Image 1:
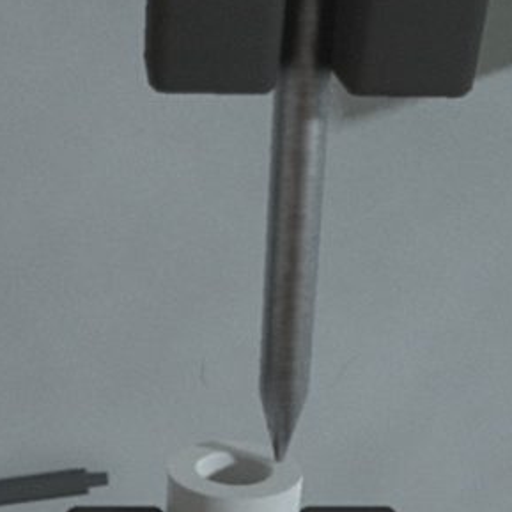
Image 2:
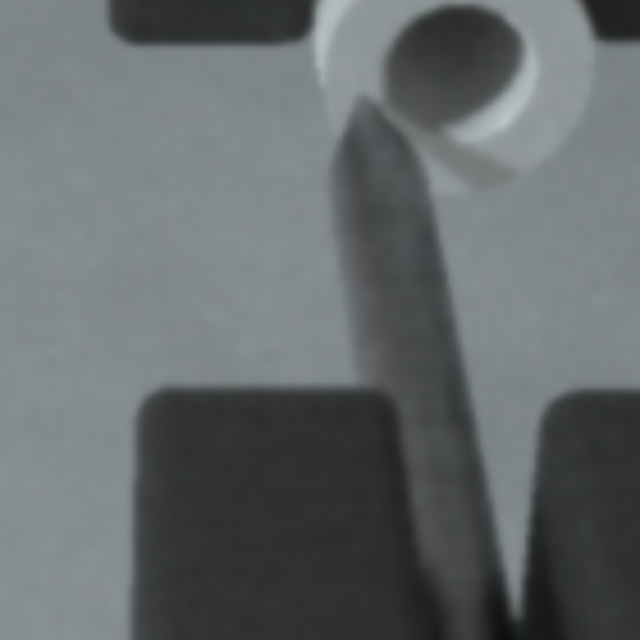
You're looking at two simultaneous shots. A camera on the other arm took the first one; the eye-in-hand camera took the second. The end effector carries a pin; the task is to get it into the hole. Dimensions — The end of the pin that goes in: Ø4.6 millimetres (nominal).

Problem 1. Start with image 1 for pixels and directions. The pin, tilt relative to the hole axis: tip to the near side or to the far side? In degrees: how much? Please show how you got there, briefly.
If it were straight, the pin would be seen about 65° from end-on
It's seen about 69° from end-on
Its back end leans 69 - 65 = 4° to the far side, so its tip points to the near side
Answer: 4° to the near side

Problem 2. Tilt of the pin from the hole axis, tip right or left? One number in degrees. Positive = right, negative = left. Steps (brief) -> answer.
Tip at (279, 460)
30 mm back along its center line: (299, 118)
If it were straight, that would be at (311, 123)
The difference has a component of 11.9 px left
At about 12.41 px/mm, that's 11.9 / 12.41 = 1.0 mm
Its back end leans asin(1.0 / 30) = 2° that way, so its tip points right
Answer: +2

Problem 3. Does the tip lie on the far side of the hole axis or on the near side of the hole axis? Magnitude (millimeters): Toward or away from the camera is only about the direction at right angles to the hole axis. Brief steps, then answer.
Image 1: tip at (279, 460), hole at (234, 468)
Image 2: tip at (362, 100), hole at (457, 73)
Let g be the gap along the axis, d the offset away from image 1's camera, and s the offset to the right in image 1
s ≈ 4.1 mm
In image 1 it looks 0.9 mm out along the axis: 0.9 g + 0.43 d - 0.01 s = 0.9
In image 2 it looks 0.1 mm out along the axis: 0.46 g + 0.81 d - 0.37 s = 0.1
Solving: g = 0.1 mm, d = 1.9 mm
Answer: 1.9 mm to the far side
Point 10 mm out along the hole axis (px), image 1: (242, 366)
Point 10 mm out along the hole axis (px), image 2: (481, 179)
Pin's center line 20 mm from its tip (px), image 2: (407, 357)
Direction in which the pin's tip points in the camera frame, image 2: [-0.01, -0.68, 0.74]
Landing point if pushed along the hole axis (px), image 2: (362, 98)
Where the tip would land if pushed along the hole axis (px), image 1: (279, 462)
